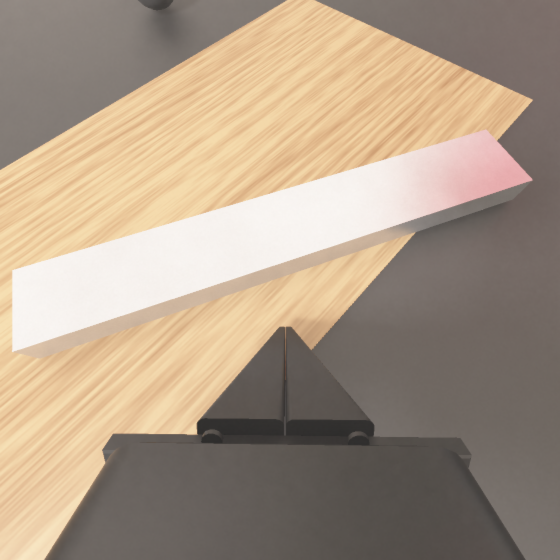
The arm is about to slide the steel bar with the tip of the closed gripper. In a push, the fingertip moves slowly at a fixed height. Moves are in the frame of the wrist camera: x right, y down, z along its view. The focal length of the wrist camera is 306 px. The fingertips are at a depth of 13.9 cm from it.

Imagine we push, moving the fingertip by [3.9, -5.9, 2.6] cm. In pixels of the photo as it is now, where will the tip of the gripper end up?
[357, 216]

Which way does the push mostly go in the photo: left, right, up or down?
up

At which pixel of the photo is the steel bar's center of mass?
[287, 231]

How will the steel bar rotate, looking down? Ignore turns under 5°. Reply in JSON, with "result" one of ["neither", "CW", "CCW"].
{"result": "CCW"}

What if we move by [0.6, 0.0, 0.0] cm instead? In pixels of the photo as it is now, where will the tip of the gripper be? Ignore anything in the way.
[299, 334]
